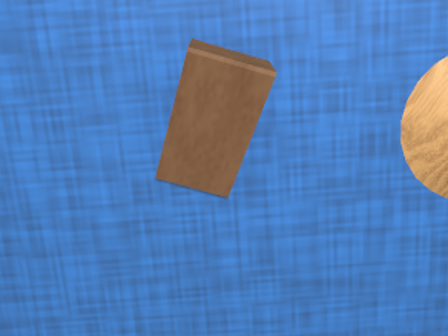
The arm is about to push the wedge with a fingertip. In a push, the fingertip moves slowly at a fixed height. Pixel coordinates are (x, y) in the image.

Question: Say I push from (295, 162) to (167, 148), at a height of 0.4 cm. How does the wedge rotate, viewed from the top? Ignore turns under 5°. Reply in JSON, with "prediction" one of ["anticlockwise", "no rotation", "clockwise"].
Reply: {"prediction": "clockwise"}
